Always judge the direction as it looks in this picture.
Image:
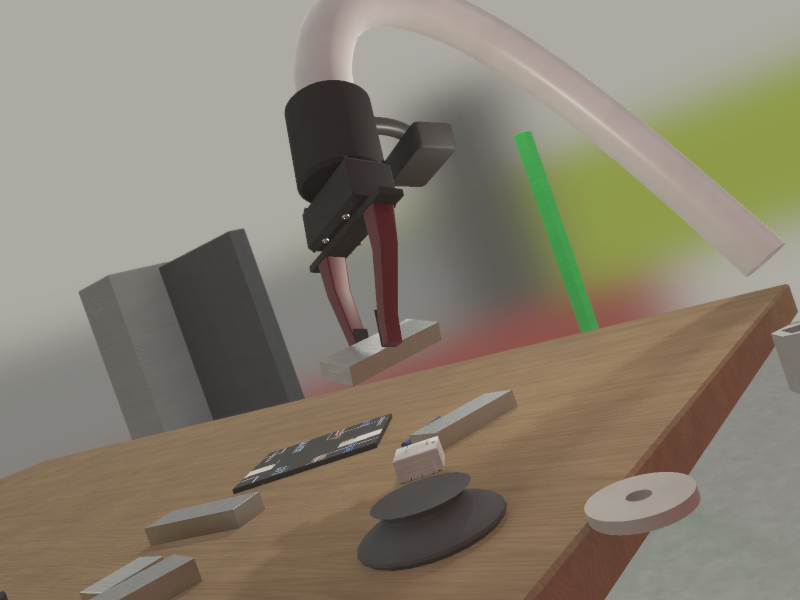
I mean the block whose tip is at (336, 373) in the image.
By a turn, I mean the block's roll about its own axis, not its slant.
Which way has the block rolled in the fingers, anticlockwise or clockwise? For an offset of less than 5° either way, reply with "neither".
Clockwise
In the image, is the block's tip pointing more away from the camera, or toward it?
Toward
